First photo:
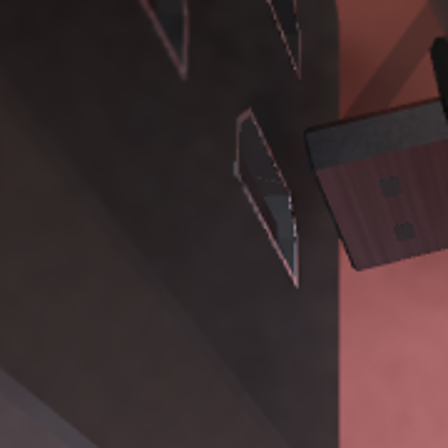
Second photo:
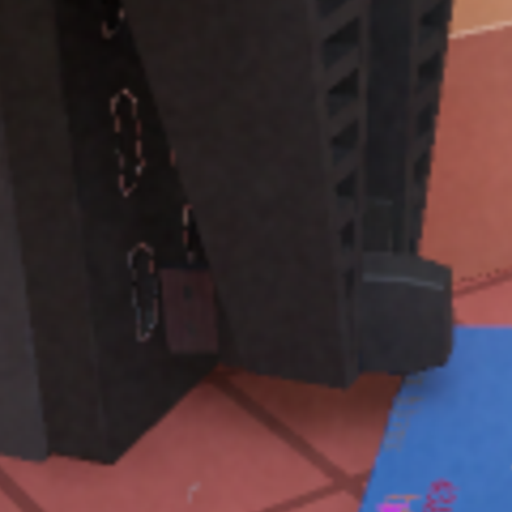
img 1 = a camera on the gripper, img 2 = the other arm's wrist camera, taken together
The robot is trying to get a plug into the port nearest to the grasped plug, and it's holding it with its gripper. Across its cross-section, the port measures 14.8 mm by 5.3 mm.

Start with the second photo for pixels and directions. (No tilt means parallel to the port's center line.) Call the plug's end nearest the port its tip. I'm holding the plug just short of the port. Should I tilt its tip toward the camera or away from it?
Away from the camera.

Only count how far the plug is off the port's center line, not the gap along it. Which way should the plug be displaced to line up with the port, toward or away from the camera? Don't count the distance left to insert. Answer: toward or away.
toward

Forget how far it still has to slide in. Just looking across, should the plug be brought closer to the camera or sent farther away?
closer

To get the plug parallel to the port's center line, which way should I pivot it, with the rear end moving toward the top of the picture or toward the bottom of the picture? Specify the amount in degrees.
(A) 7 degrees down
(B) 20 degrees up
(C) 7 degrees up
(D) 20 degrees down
A

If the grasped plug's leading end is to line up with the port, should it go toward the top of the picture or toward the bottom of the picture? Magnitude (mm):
up, 1.5 mm
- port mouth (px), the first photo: (269, 193)
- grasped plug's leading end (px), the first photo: (326, 197)
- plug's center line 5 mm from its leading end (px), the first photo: (400, 178)
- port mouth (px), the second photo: (144, 290)
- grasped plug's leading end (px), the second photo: (166, 303)
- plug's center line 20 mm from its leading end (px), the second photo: (292, 309)
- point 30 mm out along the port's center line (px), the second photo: (319, 318)
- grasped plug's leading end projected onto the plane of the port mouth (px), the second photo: (148, 300)
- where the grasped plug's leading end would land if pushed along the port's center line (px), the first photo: (278, 199)

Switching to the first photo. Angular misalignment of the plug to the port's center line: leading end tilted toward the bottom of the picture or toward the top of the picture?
down

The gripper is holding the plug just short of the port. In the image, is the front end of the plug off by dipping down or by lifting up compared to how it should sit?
down
